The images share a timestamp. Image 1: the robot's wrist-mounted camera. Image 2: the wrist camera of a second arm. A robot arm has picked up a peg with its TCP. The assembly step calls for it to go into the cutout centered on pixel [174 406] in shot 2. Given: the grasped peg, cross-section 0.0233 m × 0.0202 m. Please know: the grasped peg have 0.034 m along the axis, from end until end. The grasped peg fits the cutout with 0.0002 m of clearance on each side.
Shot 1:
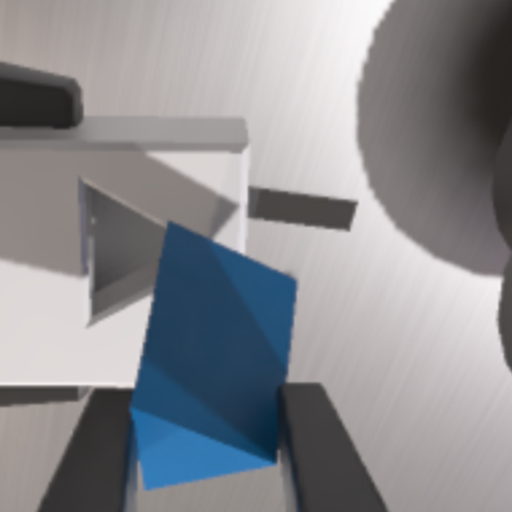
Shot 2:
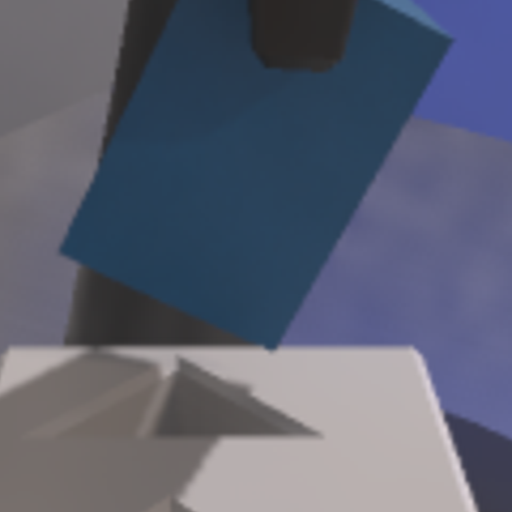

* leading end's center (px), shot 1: x=214, y=273
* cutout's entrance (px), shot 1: x=129, y=255
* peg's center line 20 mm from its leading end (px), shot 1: x=197, y=375
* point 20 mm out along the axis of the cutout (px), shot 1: x=122, y=305
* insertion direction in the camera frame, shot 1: [-0.02, -0.52, 0.85]
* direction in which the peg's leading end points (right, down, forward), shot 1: [0.13, -0.84, 0.53]
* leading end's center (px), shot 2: x=169, y=275
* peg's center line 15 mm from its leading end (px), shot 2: x=237, y=144
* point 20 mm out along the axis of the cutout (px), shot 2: x=172, y=195
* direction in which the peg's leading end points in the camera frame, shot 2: [-0.45, 0.74, 0.51]
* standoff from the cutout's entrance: 8.8 mm
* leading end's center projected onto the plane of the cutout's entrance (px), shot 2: x=170, y=360
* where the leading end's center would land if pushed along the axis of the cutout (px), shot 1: x=213, y=252

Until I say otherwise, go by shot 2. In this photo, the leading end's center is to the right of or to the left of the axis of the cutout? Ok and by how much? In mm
left, 0.4 mm

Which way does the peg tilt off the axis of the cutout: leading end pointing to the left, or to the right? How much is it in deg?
left, 26°

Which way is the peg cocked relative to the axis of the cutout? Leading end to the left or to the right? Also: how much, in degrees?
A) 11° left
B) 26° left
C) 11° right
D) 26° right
B

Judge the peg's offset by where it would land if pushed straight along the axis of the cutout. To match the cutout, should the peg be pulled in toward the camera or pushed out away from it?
Pulled in

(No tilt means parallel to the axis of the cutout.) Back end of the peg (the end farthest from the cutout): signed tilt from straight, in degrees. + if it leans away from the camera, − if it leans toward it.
-9°

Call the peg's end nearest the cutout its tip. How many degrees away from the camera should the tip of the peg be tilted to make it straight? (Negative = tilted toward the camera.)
-9°

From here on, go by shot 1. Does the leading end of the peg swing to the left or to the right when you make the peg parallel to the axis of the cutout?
left

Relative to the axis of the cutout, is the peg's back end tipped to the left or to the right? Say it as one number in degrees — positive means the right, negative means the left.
-7
